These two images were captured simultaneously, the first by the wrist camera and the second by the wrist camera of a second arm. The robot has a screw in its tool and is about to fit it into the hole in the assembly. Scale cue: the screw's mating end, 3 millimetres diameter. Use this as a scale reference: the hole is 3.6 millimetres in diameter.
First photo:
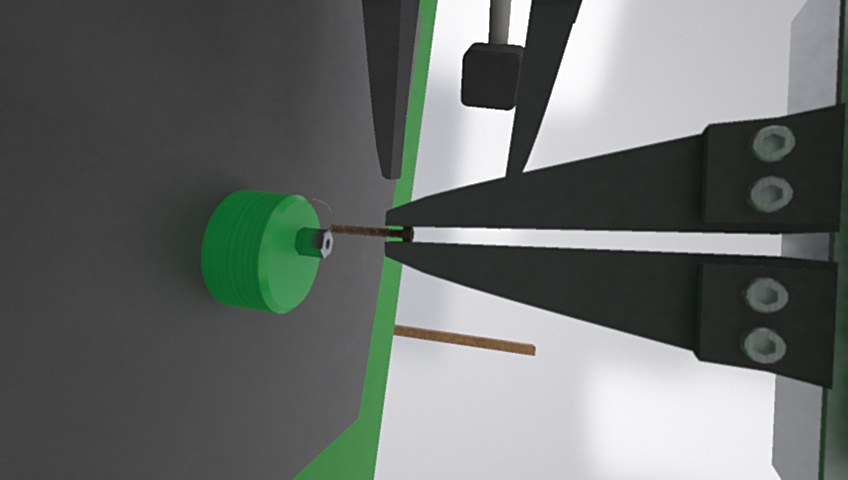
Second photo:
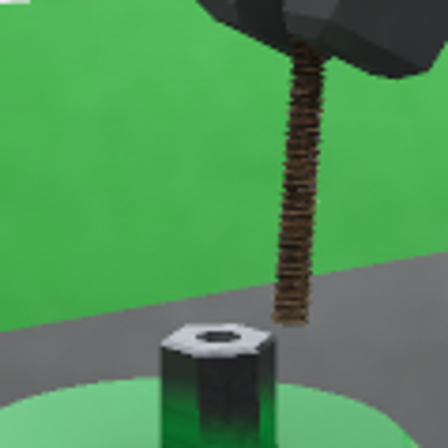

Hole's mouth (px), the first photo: (327, 244)
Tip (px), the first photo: (331, 228)
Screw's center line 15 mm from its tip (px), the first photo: (376, 231)
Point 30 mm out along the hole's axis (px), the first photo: (419, 254)
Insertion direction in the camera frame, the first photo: [-0.99, -0.11, 0.13]
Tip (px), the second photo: (289, 322)
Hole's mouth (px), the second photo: (218, 336)
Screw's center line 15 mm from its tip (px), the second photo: (303, 131)
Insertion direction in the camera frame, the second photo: [0.01, 0.99, 0.13]
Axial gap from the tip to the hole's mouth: 2 mm
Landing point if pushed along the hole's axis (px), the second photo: (289, 341)
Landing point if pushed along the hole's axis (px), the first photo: (326, 228)
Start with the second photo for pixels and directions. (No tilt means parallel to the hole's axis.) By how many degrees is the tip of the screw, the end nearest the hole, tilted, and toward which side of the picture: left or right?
4.1° to the left
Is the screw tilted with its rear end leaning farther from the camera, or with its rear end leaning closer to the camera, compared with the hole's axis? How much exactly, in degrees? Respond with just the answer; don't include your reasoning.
1.9° farther
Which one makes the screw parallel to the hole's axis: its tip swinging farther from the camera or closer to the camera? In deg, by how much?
1.9° farther
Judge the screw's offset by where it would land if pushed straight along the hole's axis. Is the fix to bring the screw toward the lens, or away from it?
Away from the lens, 1 mm.
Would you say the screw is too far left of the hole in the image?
No
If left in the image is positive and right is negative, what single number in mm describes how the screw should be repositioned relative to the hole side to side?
+6 mm
